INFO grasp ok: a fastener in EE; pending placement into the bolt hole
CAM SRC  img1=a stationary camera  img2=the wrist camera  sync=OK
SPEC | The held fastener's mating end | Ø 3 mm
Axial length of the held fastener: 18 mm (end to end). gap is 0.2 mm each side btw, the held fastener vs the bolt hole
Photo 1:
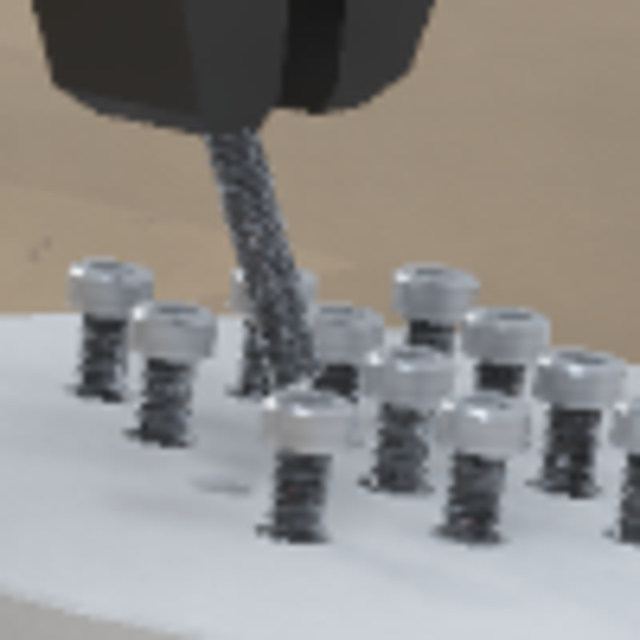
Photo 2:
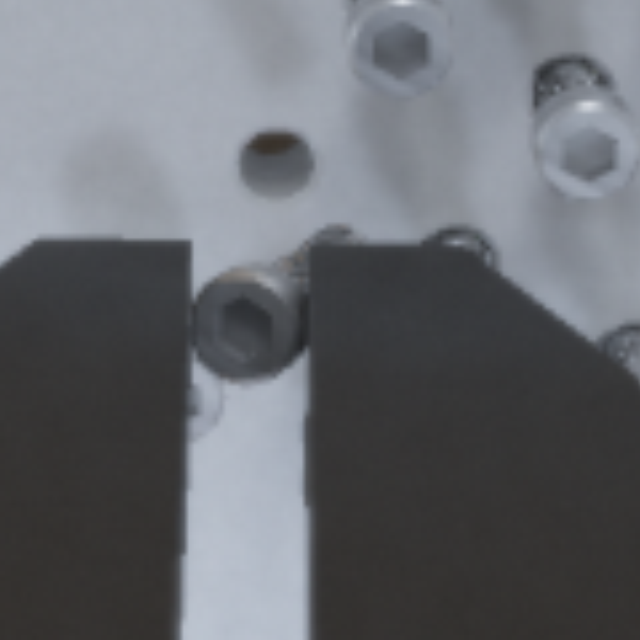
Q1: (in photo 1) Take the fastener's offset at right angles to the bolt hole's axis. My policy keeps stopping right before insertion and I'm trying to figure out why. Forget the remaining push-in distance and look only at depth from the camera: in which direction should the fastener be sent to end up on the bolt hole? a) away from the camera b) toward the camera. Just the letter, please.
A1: b
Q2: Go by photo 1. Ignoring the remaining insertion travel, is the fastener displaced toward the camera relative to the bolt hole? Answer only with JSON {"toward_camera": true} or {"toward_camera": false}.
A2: {"toward_camera": false}
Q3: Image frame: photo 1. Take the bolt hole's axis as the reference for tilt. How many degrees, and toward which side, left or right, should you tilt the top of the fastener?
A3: 20 degrees, right
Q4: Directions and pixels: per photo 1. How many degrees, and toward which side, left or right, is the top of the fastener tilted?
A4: 20 degrees, left
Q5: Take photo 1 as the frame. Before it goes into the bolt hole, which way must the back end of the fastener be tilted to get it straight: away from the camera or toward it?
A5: The back end must be tilted 6° away from the camera.
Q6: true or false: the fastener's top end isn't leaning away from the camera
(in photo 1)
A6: true
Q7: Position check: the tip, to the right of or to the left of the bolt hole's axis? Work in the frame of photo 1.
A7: Right
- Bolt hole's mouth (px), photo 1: (225,484)
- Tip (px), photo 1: (296,378)
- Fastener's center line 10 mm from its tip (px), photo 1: (248,199)
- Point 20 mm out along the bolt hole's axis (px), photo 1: (268,107)
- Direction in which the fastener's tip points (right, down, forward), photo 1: [0.30, 0.92, 0.25]
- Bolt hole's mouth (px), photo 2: (276,167)
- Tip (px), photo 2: (341,256)
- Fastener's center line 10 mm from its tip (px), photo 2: (288,295)
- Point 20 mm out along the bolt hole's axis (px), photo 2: (302,351)
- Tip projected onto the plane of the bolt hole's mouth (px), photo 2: (332,206)
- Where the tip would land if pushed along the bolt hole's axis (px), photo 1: (284,486)
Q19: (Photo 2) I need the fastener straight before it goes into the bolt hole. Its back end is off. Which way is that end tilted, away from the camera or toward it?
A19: Toward the camera.
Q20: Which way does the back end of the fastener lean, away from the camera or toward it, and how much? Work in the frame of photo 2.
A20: Toward the camera, 16 degrees.
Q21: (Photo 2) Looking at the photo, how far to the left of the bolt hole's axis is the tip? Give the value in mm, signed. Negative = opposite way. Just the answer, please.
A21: -2
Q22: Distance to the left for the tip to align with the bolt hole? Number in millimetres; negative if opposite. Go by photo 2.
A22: +2
